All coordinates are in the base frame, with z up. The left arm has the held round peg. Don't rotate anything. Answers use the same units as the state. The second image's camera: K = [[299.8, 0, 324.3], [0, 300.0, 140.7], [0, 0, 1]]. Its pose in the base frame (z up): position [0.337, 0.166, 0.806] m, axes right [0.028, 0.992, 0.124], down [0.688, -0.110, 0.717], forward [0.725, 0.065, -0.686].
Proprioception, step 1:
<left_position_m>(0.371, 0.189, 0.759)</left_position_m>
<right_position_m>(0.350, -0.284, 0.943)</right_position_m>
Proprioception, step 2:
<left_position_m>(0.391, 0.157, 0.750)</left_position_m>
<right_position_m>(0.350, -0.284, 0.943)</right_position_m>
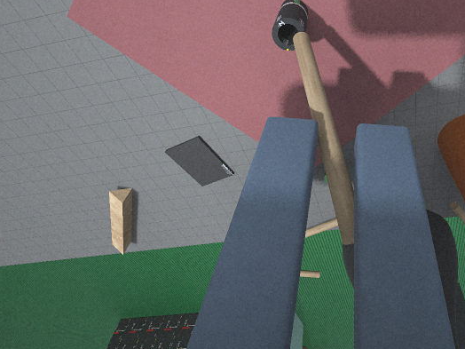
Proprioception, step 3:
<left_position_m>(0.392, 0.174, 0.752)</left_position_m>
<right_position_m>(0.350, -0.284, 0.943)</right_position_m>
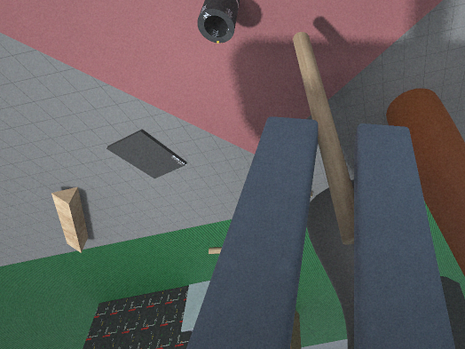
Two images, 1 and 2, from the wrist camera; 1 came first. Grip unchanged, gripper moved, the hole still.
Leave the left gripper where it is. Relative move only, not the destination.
(0.000, 0.000, 0.000)
